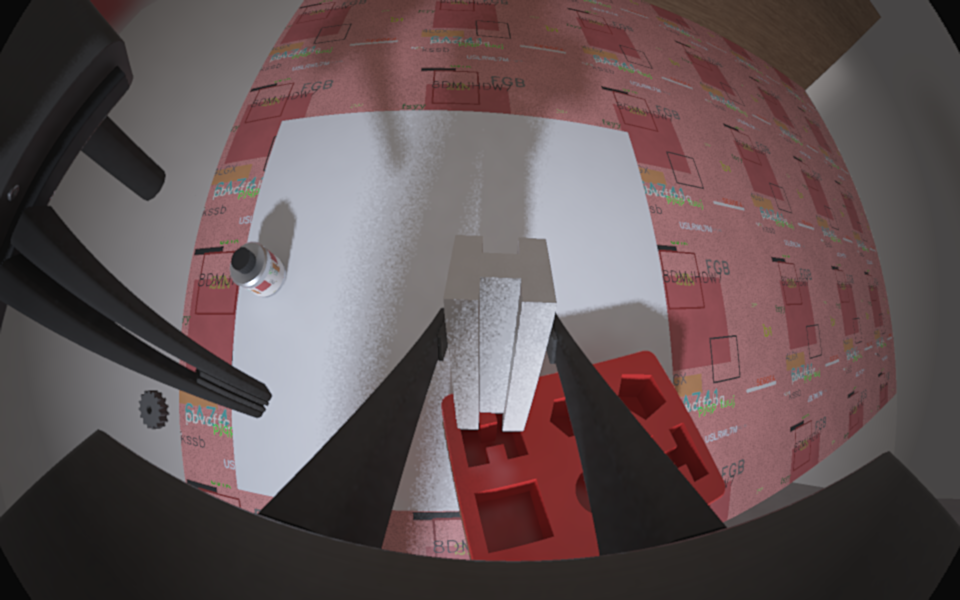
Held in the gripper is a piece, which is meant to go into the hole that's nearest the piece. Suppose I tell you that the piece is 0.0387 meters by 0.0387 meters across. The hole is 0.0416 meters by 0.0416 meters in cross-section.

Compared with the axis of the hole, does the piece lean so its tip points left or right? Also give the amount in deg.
left, 1°
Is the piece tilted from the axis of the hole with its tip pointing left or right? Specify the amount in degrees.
left, 1°
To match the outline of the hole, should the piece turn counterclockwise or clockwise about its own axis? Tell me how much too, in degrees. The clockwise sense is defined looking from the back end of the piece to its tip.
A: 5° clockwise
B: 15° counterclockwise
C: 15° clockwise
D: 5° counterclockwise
B
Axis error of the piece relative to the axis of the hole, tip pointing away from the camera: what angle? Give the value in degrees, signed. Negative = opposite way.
1
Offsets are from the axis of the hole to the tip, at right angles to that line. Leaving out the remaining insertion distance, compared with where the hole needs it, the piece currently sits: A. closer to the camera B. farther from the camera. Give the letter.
B
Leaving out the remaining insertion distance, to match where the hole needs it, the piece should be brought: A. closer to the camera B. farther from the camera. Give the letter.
A
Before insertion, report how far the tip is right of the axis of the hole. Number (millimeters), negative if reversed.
-1.4
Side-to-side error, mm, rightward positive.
-1.4 mm
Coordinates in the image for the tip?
(491, 401)
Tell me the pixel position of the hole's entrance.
(491, 434)
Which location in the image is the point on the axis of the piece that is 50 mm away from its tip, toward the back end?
(494, 355)
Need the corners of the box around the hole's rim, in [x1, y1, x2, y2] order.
[458, 405, 527, 465]
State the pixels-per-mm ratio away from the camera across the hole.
1.3
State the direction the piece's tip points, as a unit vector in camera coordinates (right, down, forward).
[-0.01, 0.71, 0.70]
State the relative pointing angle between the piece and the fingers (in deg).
62°
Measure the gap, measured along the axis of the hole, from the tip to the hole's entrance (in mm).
34.6 mm
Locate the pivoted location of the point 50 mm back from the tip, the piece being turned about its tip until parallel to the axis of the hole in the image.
(493, 354)
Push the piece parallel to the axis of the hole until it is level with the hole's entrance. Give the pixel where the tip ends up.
(490, 424)
